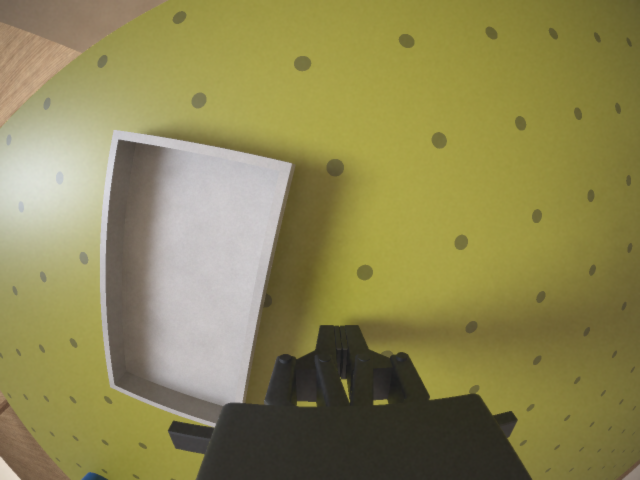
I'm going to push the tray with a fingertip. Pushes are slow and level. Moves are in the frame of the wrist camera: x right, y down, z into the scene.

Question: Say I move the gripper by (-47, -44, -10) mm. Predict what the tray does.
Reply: It slides, and turns counterclockwise by about 20° (seen from above).

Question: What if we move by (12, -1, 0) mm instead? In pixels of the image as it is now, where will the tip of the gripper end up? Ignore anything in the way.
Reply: (362, 338)
